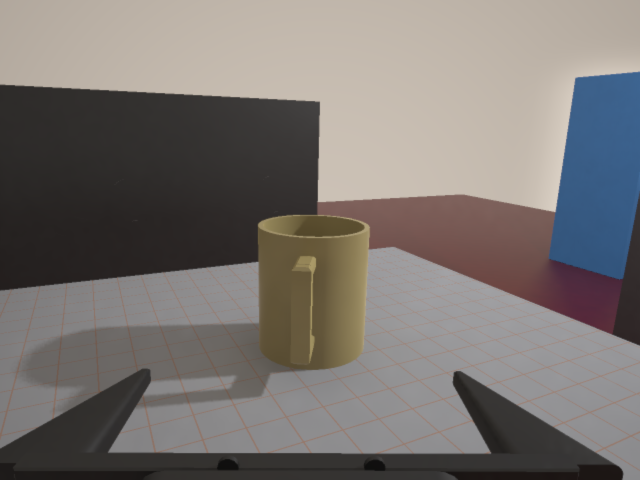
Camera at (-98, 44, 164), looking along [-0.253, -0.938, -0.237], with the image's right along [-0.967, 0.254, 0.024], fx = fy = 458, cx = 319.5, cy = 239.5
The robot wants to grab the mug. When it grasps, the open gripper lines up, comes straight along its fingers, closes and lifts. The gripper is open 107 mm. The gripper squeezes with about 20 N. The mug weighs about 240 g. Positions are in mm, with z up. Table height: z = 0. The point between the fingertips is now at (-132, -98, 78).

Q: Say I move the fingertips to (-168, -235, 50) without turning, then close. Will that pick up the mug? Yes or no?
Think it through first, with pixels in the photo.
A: Open fingertips: (229, 301) and (389, 303)
Their height above the table: 50 mm
Way in: clear.
The fingers overlap it by 27 mm from their tips.
Width at the pads: 11 mm
Once gripped, the pads press on it head-on.
Weight: about 240 g
Center of mass: (311, 297)
The pads can hold that.
Answer: Yes
